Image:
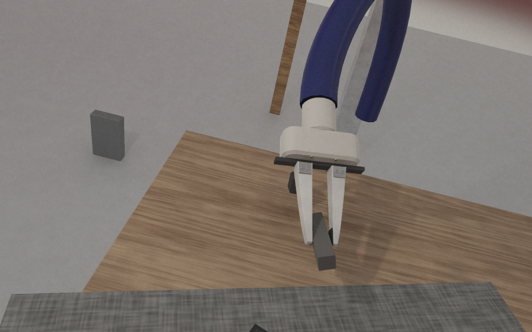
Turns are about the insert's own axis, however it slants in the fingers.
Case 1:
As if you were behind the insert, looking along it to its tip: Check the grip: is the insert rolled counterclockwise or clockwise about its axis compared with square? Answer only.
clockwise

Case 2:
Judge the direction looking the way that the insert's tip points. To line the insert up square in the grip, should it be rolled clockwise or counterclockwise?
counterclockwise
